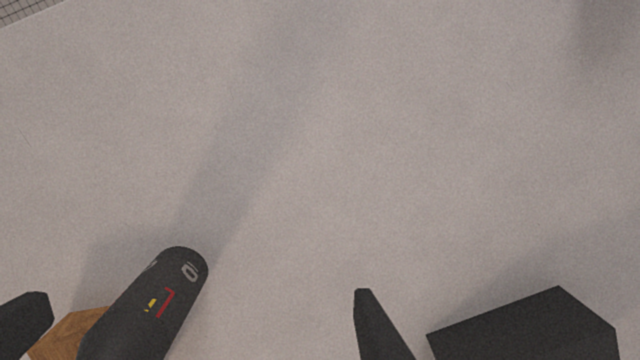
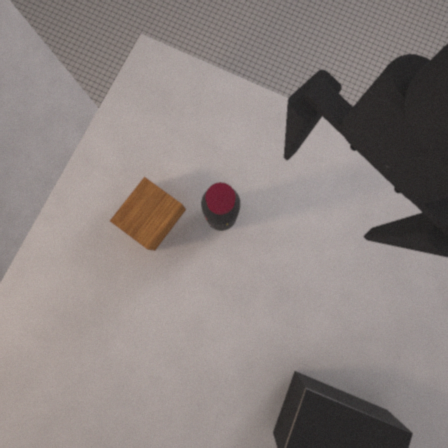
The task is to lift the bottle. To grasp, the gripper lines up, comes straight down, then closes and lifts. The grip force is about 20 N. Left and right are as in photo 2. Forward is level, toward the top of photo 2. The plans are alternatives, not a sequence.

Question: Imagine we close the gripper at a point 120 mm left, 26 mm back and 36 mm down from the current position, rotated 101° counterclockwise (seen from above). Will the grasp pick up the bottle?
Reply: No

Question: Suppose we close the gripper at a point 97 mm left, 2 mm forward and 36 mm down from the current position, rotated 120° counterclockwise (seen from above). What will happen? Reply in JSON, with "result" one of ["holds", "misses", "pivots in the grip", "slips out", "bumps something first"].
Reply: {"result": "holds"}

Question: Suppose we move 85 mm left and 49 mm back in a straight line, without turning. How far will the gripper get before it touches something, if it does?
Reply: All the way
